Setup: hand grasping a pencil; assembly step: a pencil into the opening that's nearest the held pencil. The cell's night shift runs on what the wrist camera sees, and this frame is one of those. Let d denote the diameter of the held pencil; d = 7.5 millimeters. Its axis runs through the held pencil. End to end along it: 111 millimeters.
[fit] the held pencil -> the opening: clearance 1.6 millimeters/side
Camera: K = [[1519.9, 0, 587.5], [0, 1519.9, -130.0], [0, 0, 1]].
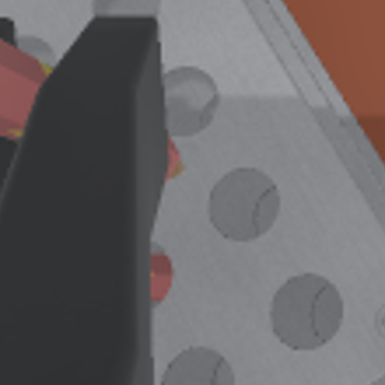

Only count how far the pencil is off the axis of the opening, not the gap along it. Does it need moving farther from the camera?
No.
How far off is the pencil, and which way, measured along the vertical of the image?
1.9 mm toward the top
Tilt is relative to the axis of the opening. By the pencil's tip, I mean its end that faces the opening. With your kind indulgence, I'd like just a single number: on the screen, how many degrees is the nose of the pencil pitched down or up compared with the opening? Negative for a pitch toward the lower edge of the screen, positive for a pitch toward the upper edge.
-1.7°
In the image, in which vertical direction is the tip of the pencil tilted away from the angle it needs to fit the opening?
Down
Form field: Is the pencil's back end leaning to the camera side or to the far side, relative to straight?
The back end leans 5.6° to the camera side.
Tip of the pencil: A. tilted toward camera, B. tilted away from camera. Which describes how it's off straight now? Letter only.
B
